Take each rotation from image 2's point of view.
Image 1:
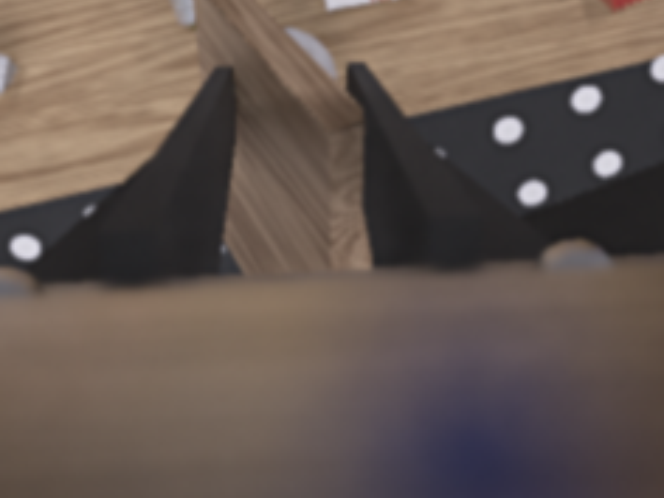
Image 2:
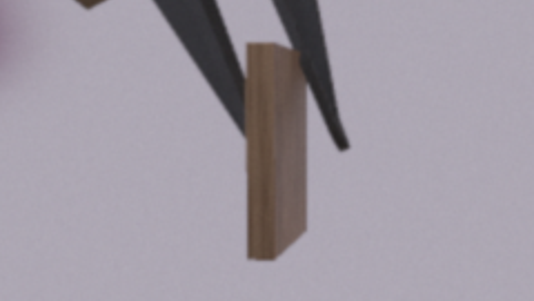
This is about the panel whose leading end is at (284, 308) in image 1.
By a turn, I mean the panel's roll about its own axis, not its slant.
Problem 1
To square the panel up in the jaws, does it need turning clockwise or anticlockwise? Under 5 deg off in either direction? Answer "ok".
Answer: anticlockwise

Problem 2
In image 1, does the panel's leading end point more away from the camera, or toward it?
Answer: away

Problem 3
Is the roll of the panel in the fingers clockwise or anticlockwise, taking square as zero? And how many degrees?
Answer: 25 deg clockwise
